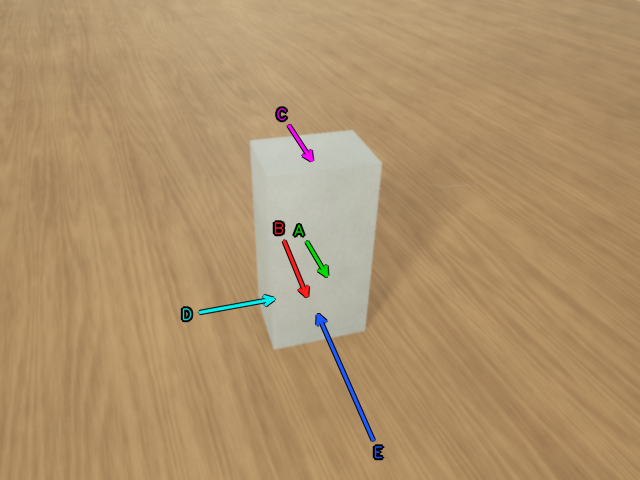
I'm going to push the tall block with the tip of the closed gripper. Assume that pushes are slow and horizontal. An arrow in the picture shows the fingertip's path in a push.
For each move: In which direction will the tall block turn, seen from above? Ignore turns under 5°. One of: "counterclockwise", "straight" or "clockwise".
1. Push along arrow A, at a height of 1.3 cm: clockwise
